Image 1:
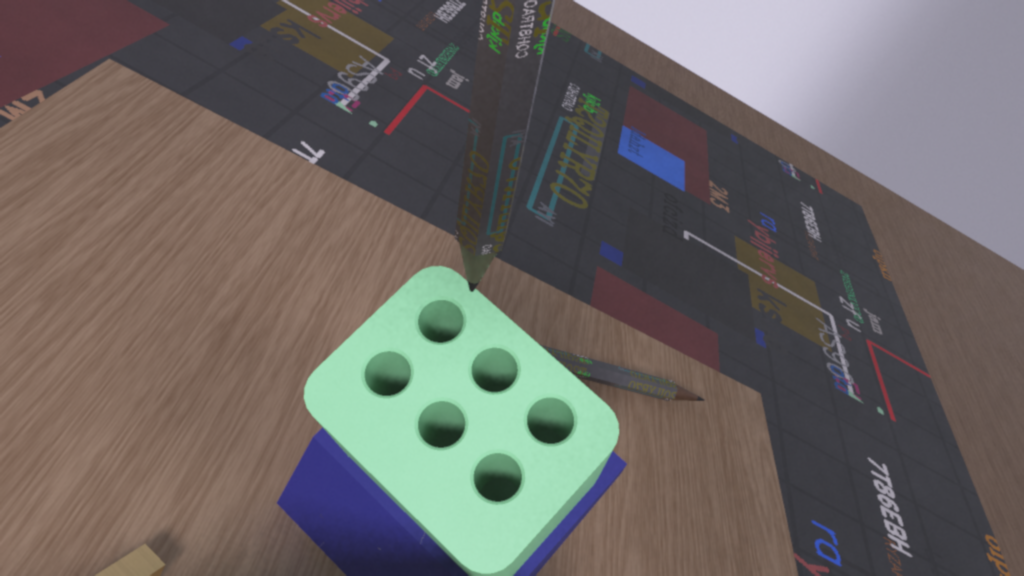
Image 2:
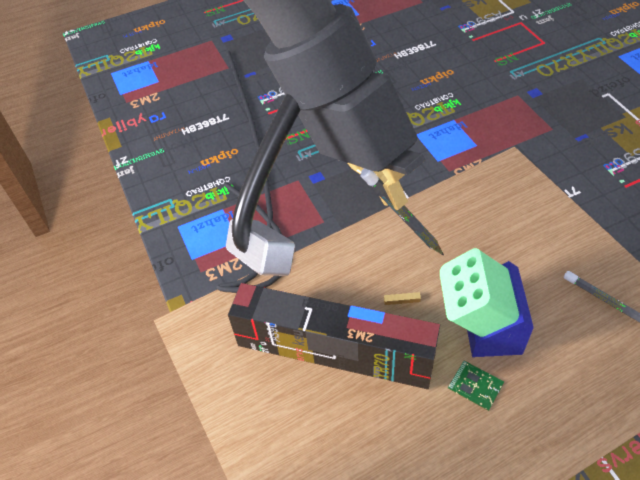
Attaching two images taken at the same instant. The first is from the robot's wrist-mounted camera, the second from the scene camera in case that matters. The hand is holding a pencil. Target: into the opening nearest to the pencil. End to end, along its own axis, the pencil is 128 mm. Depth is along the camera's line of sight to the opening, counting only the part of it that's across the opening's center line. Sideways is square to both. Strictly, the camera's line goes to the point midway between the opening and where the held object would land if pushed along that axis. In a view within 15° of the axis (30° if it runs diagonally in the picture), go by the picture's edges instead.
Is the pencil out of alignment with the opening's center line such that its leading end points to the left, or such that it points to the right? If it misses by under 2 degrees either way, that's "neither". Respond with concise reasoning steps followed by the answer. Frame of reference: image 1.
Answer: Leading end at (471, 289)
50 mm back along its center line: (502, 106)
If it were straight, that would be at (456, 153)
The difference has a component of 50.3 px to the right
At about 7.49 px/mm, that's 50.3 / 7.49 = 6.7 mm
Its tail end leans asin(6.7 / 50) = 8° that way, so its leading end points to the left
=> Left
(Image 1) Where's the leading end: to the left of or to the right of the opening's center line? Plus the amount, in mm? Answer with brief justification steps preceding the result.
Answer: Leading end at (471, 289), opening at (494, 368)
Gap along the axis ≈ 42.7 mm
Pushed straight in, it lands at (479, 357)
Its miss has a component of 13.8 px to the left
Scale that way ≈ 4.43 px/mm
Offset = 13.8 / 4.43 = 3.1 mm
=> 3.1 mm left
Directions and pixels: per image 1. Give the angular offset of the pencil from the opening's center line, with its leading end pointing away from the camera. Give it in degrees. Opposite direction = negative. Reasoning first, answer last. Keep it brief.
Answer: If it were straight, the pencil would be seen about 21° from end-on
It's seen about 30° from end-on
Its tail end leans 30 - 21 = 9° further from the camera, so its leading end points nearer to the camera
=> -9
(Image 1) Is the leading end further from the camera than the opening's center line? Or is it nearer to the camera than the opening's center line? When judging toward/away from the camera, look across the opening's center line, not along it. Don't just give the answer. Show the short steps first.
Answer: Image 1: leading end at (471, 289), opening at (494, 368)
Image 2: leading end at (443, 255), opening at (474, 277)
Let g be the gap along the axis, d the offset away from image 1's camera, and s the offset to the right in image 1
s ≈ -3.1 mm
In image 1 it looks 14.7 mm out along the axis: 0.28 g + 0.96 d + 0.03 s = 14.7
In image 2 it looks 31.8 mm out along the axis: 0.68 g + 0.13 d - 0.72 s = 31.8
Solving: g = 42.9 mm, d = 2.9 mm
=> Further
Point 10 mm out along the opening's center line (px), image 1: (493, 356)
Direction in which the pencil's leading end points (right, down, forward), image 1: [-0.12, 0.50, 0.86]
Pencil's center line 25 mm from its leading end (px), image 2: (430, 240)
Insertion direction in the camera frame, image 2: [0.73, 0.40, 0.56]
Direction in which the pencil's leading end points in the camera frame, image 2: [0.58, 0.50, 0.65]
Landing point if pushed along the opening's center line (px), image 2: (473, 273)
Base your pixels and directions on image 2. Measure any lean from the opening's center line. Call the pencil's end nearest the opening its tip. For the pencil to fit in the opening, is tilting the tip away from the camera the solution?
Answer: No
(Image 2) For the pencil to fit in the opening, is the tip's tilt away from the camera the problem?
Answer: Yes
